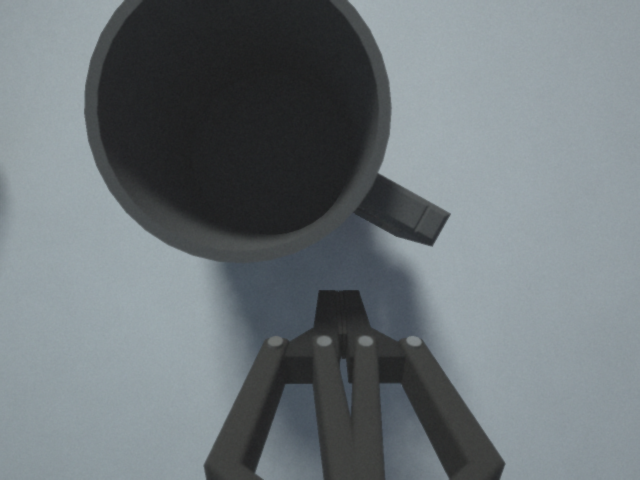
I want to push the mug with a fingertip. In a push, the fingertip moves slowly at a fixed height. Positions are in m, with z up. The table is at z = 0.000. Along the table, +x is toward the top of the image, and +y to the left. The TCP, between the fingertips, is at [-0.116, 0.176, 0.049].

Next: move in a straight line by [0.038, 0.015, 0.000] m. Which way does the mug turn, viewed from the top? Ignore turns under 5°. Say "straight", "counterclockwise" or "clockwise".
straight

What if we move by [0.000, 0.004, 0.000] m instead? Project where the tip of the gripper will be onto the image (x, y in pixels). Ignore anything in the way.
[329, 302]

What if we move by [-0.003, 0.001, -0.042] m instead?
[331, 289]
